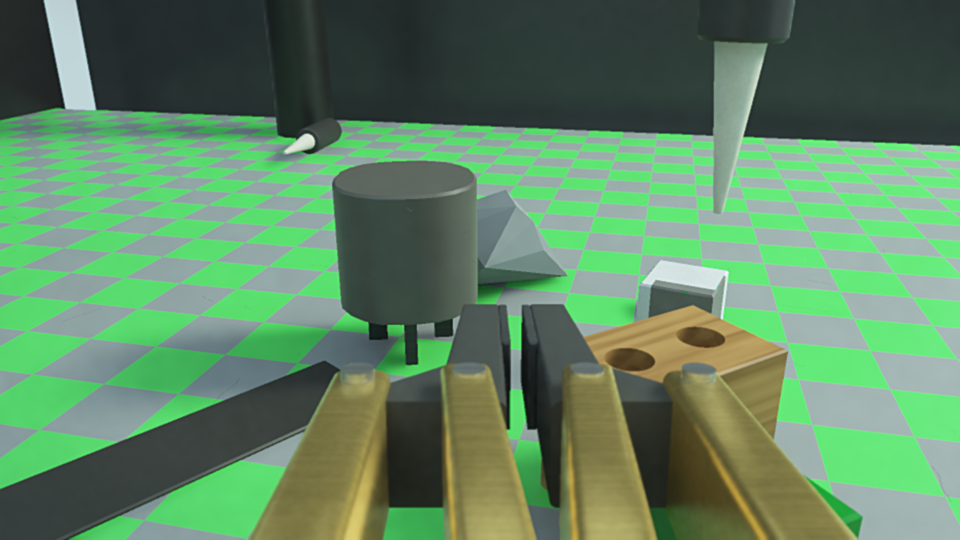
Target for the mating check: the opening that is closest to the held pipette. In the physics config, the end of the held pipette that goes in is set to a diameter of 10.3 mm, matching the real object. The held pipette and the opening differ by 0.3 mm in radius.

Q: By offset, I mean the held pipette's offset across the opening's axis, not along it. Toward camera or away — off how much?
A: 3.5 mm away from the camera.
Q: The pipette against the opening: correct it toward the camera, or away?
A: toward the camera
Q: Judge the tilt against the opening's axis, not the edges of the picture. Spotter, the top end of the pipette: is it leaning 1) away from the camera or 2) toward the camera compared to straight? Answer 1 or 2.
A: 1
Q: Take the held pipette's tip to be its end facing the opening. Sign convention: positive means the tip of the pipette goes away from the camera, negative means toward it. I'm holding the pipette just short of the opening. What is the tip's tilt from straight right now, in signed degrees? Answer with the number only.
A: -1.5
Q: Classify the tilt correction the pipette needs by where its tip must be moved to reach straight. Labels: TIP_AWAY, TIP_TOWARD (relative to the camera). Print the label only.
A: TIP_AWAY
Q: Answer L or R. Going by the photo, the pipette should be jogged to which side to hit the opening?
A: L
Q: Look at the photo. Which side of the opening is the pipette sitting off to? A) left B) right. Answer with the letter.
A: B
